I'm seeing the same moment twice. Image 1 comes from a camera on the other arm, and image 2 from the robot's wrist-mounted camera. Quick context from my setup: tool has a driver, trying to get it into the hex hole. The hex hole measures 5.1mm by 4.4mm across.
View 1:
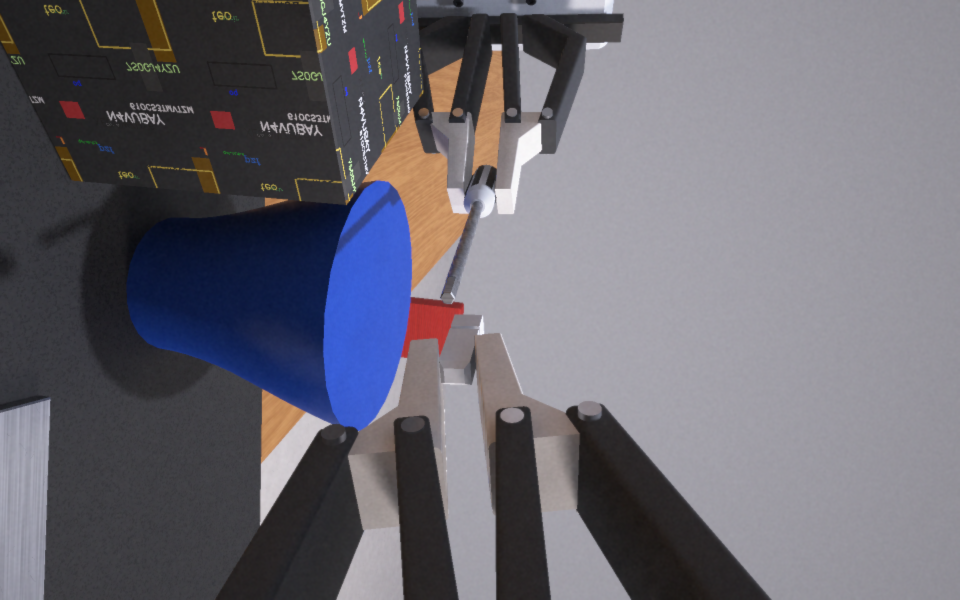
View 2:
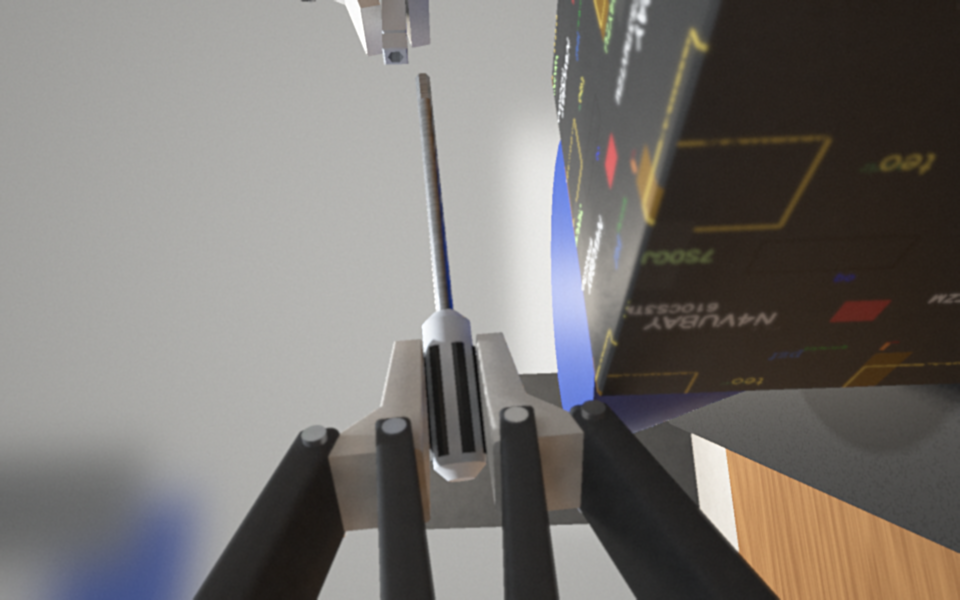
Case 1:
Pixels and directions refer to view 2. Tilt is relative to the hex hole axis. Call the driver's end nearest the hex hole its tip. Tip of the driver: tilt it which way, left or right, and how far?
1.9° to the right

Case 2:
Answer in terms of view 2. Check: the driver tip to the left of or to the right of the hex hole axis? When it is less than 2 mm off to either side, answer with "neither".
right

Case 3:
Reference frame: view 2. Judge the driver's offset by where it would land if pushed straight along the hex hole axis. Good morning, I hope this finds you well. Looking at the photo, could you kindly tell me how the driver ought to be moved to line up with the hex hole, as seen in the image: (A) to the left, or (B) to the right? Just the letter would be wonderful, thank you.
A

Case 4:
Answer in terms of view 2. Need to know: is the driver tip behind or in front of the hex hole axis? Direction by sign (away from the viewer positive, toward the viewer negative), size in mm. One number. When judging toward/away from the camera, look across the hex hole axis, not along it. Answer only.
-3

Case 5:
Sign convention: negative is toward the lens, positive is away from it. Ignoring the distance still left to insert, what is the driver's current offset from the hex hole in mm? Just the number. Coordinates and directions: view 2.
-3

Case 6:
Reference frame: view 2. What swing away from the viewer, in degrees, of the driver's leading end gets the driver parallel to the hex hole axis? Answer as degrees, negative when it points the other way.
-0.1

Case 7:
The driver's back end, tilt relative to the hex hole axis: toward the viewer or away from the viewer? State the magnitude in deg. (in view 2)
0.1 degrees toward
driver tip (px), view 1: (447, 298)
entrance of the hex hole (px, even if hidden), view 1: (469, 324)
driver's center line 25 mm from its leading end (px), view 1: (459, 262)
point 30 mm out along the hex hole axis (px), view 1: (484, 276)
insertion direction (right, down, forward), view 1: [-0.14, 0.47, -0.87]
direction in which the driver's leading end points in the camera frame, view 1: [-0.11, 0.47, -0.87]
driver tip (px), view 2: (422, 77)
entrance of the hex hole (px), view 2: (395, 57)
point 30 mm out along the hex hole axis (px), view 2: (398, 134)
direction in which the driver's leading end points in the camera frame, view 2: [-0.11, -0.92, 0.38]
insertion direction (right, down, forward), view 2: [-0.08, -0.92, 0.39]
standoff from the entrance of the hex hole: 11 mm
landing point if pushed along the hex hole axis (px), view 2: (421, 50)
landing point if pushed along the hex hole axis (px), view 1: (440, 316)
